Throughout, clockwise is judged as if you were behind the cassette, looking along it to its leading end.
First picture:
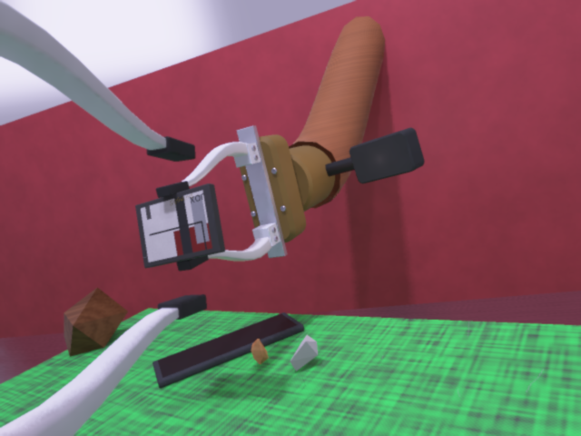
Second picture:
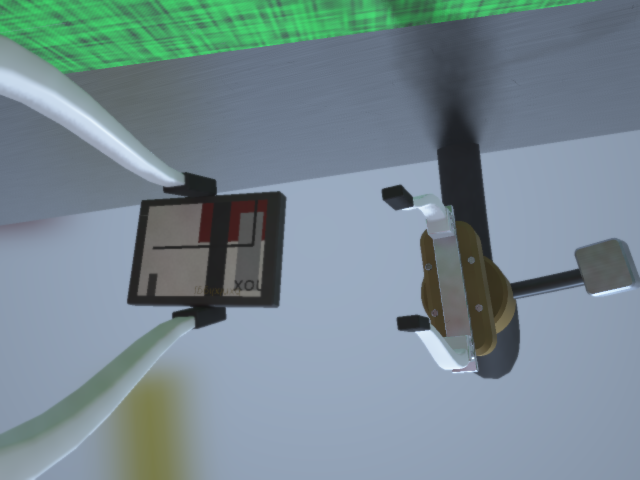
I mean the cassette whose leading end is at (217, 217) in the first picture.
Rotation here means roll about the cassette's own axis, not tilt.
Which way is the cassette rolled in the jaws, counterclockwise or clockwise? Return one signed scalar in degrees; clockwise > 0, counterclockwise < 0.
-14
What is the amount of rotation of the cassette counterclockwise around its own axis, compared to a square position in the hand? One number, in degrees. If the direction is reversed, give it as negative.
14
